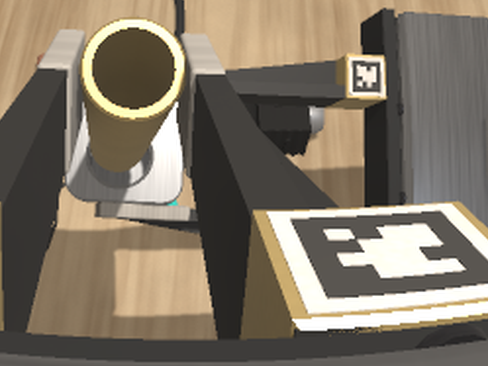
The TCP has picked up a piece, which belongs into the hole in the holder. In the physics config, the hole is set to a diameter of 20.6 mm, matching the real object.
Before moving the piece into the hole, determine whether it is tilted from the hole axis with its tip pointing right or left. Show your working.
Tip at (117, 145)
50 mm back along its center line: (121, 126)
If it were straight, that would be at (115, 122)
The difference has a component of 5.8 px right
At about 3.78 px/mm, that's 5.8 / 3.78 = 1.5 mm
Its tail end leans asin(1.5 / 50) = 2° that way, so its tip points left
=> left
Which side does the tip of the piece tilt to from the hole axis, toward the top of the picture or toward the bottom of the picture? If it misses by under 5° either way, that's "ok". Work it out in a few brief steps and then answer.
Tip at (117, 145)
50 mm back along its center line: (121, 126)
If it were straight, that would be at (115, 122)
The difference has a component of 3.8 px toward the bottom of the picture
At about 3.67 px/mm, that's 3.8 / 3.67 = 1.0 mm
Its tail end leans asin(1.0 / 50) = 1° that way, so its tip points toward the top of the picture
=> ok
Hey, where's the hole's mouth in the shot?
(119, 155)
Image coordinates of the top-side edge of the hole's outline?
(119, 126)
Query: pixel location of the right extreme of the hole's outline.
(149, 155)
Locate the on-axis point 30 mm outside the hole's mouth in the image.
(118, 145)
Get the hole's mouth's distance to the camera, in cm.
26.0 cm
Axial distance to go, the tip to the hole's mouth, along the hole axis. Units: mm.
Hard to tell from nearly end-on: roughly 0 to 20 mm. A side view would settle it.
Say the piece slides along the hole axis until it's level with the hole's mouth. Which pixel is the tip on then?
(117, 148)
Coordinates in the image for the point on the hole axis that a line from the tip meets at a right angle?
(119, 152)
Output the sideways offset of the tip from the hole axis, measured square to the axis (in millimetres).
2.6 mm
